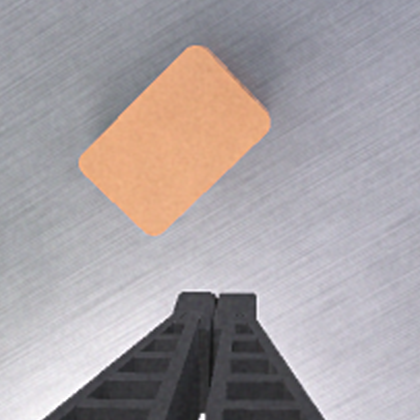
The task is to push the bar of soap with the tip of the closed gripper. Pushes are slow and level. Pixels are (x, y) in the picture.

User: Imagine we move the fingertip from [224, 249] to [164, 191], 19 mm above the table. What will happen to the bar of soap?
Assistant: It slides, and turns clockwise by about 25° (seen from above).
